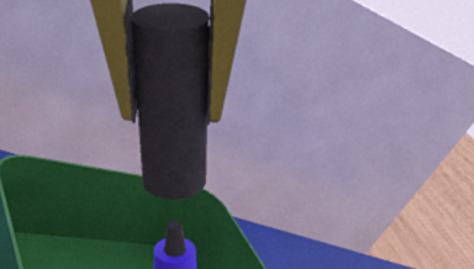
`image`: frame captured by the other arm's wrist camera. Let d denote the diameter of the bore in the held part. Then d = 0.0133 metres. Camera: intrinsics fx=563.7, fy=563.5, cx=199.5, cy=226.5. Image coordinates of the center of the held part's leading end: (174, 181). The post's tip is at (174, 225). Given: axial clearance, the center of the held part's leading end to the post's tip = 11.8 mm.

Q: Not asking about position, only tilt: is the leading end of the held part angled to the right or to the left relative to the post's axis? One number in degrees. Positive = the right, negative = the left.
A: 0.7

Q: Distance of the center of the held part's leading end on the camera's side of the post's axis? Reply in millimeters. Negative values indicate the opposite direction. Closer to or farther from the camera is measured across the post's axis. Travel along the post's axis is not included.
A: -2.6

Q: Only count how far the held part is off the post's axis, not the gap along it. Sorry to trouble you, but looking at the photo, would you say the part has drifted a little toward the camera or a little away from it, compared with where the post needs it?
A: away

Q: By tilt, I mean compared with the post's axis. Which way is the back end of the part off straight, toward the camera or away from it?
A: Toward the camera, by 2.8°.

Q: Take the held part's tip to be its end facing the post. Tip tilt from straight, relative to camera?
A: 2.8° away from the camera.

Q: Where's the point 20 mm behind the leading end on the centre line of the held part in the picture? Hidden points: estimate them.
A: (172, 108)

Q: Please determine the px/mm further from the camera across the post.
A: 2.3

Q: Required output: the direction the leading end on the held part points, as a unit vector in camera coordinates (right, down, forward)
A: [-0.01, 0.77, 0.64]

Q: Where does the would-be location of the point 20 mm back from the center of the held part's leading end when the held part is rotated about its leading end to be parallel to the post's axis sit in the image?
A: (173, 107)

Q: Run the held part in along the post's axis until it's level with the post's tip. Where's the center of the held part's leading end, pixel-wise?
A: (174, 219)
